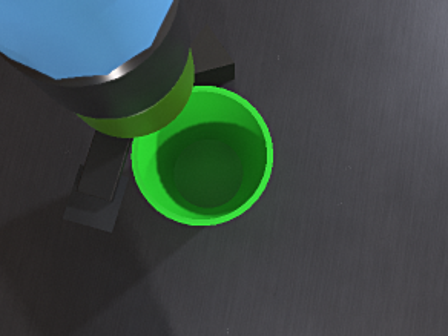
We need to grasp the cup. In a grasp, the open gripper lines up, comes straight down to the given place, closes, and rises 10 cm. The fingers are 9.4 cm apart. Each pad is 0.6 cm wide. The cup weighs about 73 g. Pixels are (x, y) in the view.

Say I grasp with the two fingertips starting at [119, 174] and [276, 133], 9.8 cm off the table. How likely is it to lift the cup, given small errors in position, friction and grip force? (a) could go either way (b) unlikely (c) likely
b
